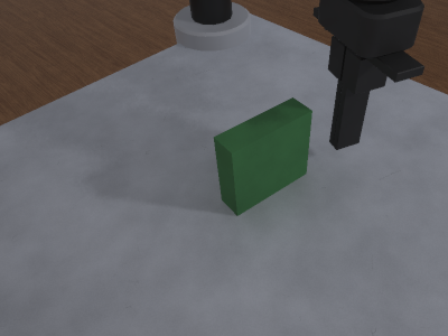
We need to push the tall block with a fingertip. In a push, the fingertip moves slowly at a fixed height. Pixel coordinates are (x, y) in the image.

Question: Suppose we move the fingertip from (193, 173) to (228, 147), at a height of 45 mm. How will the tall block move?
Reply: It slides, and turns clockwise by about 15° (seen from above).

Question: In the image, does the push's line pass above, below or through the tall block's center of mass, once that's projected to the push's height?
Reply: Above it

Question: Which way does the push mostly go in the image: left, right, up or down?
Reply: right
